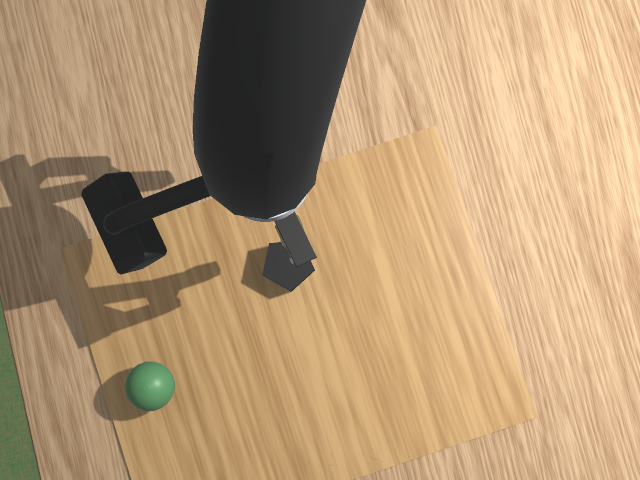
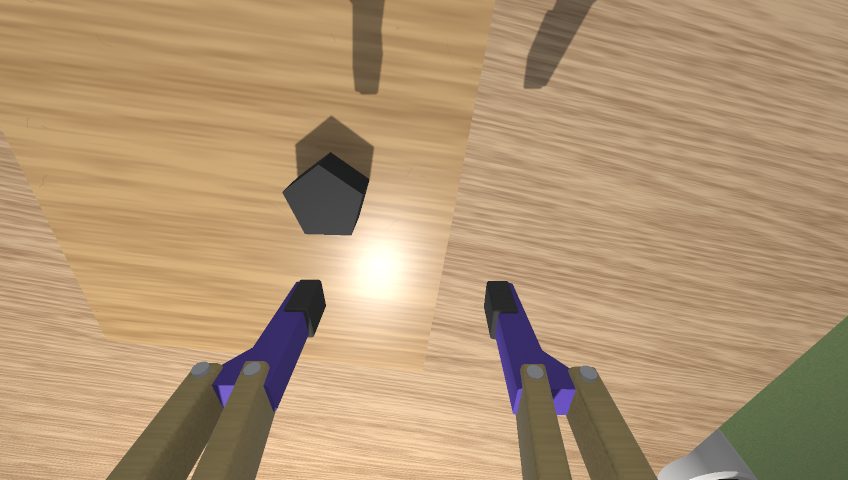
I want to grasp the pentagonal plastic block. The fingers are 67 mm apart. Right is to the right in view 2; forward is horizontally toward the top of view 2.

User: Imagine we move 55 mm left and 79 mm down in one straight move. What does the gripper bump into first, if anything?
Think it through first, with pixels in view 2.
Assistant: Path of the gripper's tip: [404, 293] to [325, 211]
Height above the table: 86 mm to 7 mm
Nothing is in the way.
Answer: Nothing

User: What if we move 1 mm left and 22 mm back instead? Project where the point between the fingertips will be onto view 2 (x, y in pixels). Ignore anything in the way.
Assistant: [404, 332]

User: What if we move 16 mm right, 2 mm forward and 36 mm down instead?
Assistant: [440, 245]

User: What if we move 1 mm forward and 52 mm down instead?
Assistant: [410, 231]

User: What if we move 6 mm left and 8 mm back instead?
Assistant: [391, 308]

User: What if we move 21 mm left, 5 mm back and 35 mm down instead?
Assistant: [368, 256]

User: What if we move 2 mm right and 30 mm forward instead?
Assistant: [407, 229]

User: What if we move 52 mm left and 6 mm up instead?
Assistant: [273, 302]

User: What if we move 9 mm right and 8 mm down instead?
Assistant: [426, 282]
